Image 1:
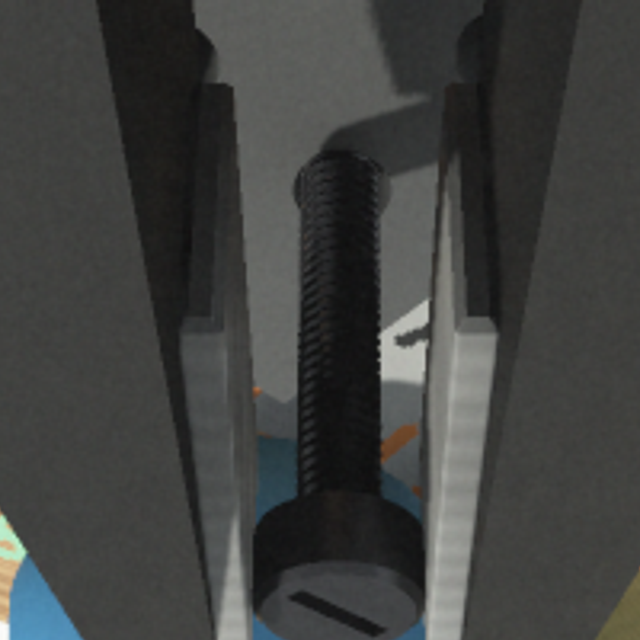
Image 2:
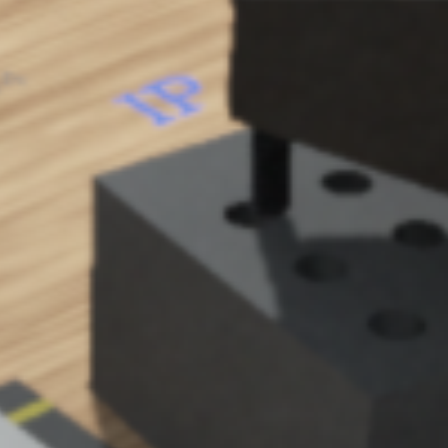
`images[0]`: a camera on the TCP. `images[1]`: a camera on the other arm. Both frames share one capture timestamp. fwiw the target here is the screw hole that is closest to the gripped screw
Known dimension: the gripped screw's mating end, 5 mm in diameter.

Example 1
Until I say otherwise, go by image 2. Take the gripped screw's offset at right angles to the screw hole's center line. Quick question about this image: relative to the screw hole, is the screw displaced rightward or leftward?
It's displaced rightward.
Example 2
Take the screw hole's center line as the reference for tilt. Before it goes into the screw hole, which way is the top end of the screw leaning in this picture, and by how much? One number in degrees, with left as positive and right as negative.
3°
